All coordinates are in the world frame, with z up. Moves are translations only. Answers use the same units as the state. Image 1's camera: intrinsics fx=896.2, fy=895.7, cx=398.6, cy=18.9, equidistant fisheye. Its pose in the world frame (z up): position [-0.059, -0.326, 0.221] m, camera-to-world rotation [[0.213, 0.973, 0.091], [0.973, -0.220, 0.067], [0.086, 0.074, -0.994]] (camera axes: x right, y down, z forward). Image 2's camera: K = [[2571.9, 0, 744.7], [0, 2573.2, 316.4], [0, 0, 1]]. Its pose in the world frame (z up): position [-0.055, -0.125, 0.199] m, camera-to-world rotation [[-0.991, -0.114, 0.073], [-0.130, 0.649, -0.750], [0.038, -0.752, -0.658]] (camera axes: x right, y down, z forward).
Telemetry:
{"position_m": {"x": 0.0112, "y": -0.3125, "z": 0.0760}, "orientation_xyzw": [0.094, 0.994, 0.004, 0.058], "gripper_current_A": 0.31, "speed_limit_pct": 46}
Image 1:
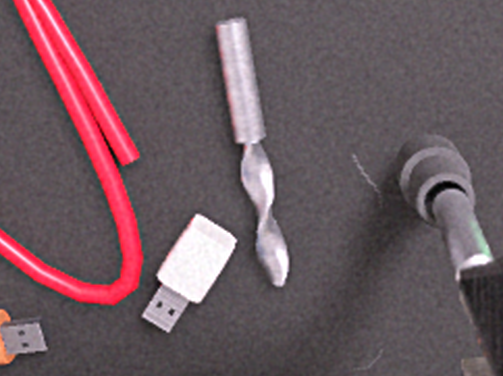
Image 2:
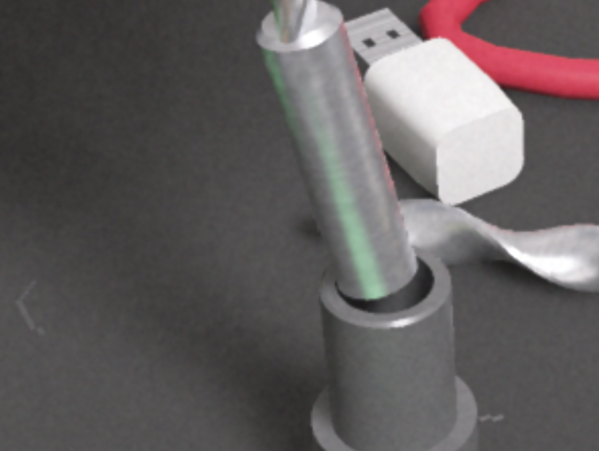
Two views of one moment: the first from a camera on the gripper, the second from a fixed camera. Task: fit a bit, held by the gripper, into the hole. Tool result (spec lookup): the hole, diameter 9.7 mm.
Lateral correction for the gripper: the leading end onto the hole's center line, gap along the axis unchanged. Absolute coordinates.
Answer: {"x": 0.0108, "y": -0.3131, "z": 0.0760}

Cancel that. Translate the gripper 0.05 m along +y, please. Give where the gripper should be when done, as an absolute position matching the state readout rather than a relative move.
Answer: {"x": 0.0112, "y": -0.2625, "z": 0.0760}
